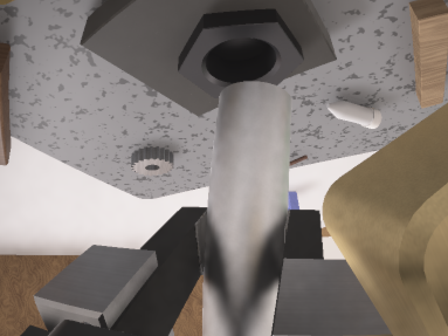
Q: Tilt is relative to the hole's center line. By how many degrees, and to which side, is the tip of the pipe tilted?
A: 11° to the right
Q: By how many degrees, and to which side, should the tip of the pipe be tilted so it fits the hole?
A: 11° to the left
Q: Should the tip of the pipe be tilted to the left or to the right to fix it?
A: The tip should be tilted to the left.
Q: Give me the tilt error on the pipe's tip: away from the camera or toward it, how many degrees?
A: Toward the camera, 4°
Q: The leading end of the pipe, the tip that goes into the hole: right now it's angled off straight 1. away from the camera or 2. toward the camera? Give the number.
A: 2
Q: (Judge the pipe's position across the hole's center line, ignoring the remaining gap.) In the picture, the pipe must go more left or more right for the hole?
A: More left
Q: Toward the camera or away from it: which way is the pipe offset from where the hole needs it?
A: Toward
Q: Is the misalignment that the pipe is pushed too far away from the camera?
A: No
